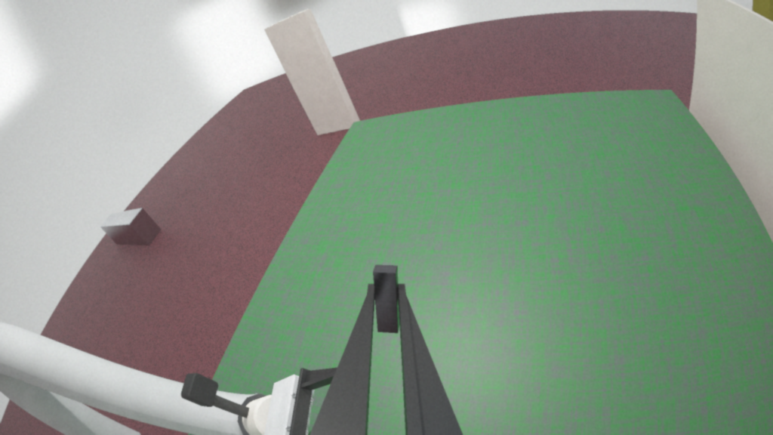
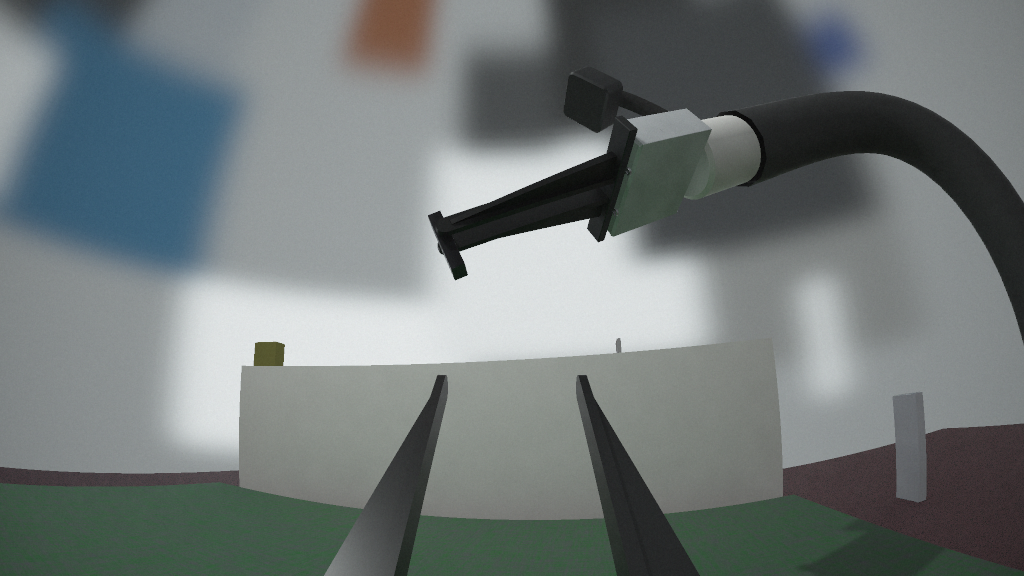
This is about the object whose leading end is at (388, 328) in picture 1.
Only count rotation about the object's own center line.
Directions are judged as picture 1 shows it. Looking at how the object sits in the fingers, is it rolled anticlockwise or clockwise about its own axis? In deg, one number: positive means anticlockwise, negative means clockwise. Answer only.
-8.6
